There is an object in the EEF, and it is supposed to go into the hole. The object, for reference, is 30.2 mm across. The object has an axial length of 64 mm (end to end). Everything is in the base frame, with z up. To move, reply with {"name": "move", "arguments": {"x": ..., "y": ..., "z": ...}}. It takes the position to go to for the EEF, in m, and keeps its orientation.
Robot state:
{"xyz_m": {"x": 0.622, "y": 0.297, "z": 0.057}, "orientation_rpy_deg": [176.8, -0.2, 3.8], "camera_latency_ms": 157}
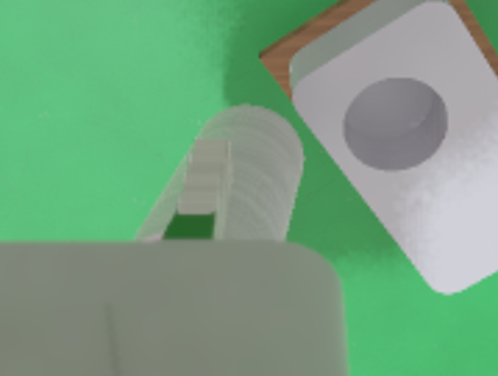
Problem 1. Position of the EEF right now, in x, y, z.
{"x": 0.622, "y": 0.297, "z": 0.057}
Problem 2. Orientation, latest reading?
[176.8, -0.2, 3.8]
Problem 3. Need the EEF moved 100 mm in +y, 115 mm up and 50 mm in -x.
{"name": "move", "arguments": {"x": 0.572, "y": 0.397, "z": 0.172}}
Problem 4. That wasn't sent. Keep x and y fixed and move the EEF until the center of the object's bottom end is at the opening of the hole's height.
{"name": "move", "arguments": {"x": 0.622, "y": 0.297, "z": 0.047}}
